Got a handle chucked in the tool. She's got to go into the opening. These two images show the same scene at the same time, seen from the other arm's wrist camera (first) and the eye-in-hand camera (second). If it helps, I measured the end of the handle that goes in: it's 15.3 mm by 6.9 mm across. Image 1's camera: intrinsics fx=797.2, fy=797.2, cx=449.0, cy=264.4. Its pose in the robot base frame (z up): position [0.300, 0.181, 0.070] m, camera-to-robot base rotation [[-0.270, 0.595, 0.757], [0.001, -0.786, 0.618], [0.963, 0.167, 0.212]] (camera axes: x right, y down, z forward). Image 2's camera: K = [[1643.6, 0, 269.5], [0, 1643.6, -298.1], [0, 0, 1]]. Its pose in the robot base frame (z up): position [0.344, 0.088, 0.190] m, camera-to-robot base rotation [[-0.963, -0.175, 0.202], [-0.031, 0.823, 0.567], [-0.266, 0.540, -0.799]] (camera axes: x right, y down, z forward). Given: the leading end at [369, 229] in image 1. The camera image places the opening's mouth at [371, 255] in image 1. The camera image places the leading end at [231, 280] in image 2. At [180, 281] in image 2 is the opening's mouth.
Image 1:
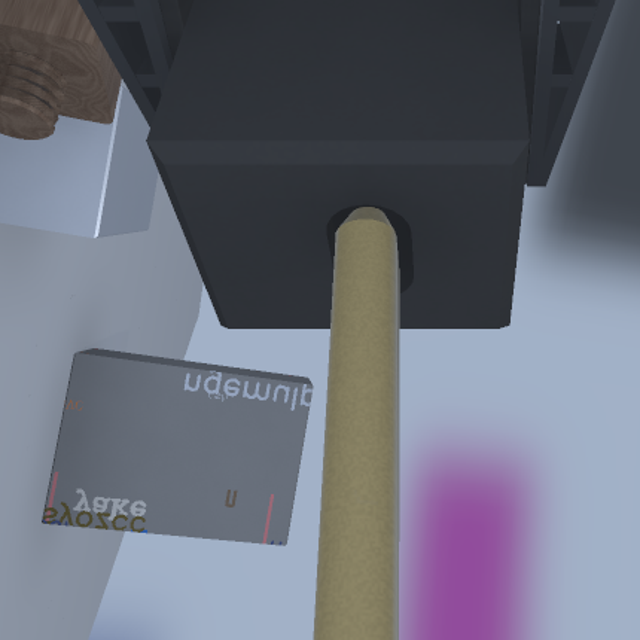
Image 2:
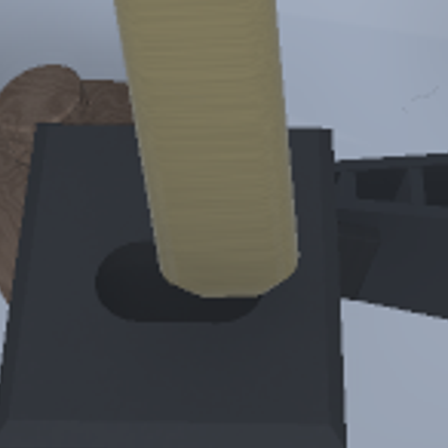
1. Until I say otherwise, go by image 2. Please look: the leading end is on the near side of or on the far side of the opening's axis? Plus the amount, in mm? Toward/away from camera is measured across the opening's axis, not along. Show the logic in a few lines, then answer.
Image 2: leading end at [231, 280], opening at [180, 281]
Image 1: leading end at [369, 229], opening at [371, 255]
Let g be the gap along the axis, d the offset away from image 2's camera, and s the offset to the right in image 2
s ≈ 5.7 mm
In image 2 it looks 0.0 mm out along the axis: 0.59 g + 0.81 d - 0.02 s = 0.0
In image 1 it looks -0.5 mm across the axis (right is positive): -0.99 d - 0.14 s = -0.5
Solving: g = 0.6 mm, d = -0.3 mm
Answer: near side, 0.3 mm
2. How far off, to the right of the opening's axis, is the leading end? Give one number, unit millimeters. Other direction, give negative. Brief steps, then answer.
Leading end at [231, 280], opening at [180, 281]
Gap along the axis ≈ 0.7 mm
Pushed straight in, it lands at [231, 283]
Its miss has a component of 51.4 px right
Scale that way ≈ 9.03 px/mm
Offset = 51.4 / 9.03 = 5.7 mm
Answer: 5.7
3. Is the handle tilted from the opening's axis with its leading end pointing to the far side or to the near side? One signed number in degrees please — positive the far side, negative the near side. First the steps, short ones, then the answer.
Leading end at [231, 280]
30 mm back along its center line: [208, 101]
If it were straight, that would be at [236, 93]
The difference has a component of 6.9 px to the near side
At about 7.66 px/mm, that's 6.9 / 7.66 = 0.9 mm
Its tail end leans asin(0.9 / 30) = 2° that way, so its leading end points to the far side
Answer: 2
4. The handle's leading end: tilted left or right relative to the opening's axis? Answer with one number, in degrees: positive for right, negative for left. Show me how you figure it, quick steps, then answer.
Leading end at [231, 280]
30 mm back along its center line: [208, 101]
If it were straight, that would be at [236, 93]
The difference has a component of 28.6 px left
At about 10.01 px/mm, that's 28.6 / 10.01 = 2.9 mm
Its tail end leans asin(2.9 / 30) = 6° that way, so its leading end points right
Answer: 6
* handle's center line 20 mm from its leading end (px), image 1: [365, 382]
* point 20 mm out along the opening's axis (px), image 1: [360, 395]
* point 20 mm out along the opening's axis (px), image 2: [180, 161]
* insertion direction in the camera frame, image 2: [-0.03, 0.82, 0.57]
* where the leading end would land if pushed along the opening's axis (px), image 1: [370, 225]
